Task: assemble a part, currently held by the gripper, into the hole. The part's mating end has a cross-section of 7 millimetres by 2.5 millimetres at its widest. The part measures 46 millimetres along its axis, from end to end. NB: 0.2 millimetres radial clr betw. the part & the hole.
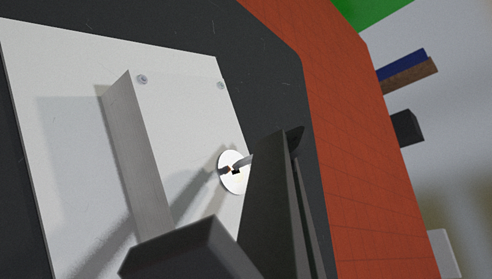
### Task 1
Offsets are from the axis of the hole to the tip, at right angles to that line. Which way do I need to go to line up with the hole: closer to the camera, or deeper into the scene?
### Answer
Deeper into the scene.

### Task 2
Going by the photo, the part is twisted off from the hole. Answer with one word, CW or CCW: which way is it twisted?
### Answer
CCW

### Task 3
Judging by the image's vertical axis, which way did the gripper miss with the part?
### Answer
Up

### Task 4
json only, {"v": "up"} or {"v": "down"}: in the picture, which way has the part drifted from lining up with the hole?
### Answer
{"v": "up"}

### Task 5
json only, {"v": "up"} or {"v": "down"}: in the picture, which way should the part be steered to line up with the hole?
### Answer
{"v": "down"}
